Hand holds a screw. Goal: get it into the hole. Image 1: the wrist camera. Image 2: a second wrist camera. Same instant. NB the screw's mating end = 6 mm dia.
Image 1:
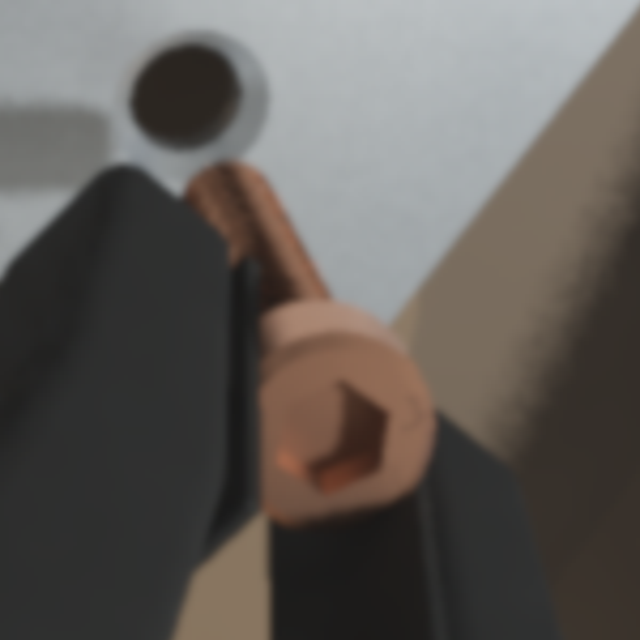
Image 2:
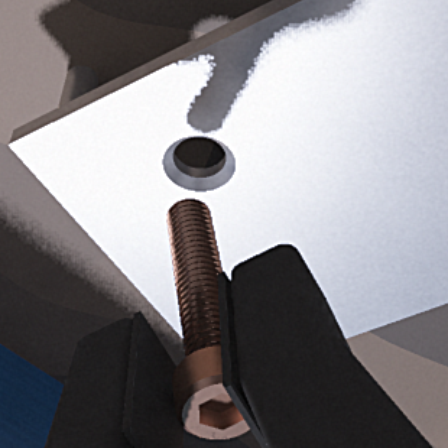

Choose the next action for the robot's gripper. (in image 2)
Tilt the screw's tail end 9 degrees left and 5 degrees away from the camera, pivoting on its tip. Shift the screw 1.0 mm right and 1.3 mm away from the camera. Then slide it straight in.
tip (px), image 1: (226, 207)
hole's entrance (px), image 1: (191, 106)
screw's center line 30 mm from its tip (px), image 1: (329, 427)
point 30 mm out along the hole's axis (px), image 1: (346, 338)
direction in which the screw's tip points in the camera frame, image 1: [-0.13, -0.13, 0.98]
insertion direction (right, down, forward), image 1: [-0.25, -0.25, 0.94]
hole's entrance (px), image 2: (199, 164)
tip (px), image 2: (188, 215)
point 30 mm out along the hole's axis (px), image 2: (189, 336)
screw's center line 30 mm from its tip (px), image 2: (220, 403)
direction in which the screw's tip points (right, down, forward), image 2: [-0.08, -0.49, 0.87]
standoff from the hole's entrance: 11.7 mm
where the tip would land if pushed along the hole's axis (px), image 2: (192, 156)
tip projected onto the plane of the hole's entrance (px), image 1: (176, 128)
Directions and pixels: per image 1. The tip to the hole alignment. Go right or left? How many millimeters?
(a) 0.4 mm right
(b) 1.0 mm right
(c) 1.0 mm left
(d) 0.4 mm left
b
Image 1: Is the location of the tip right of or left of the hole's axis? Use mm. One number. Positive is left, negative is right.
1.0
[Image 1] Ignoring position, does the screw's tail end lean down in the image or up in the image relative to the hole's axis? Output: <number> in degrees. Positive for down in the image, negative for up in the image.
-7
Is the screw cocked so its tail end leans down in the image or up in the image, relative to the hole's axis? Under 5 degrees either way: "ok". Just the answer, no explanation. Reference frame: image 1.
up
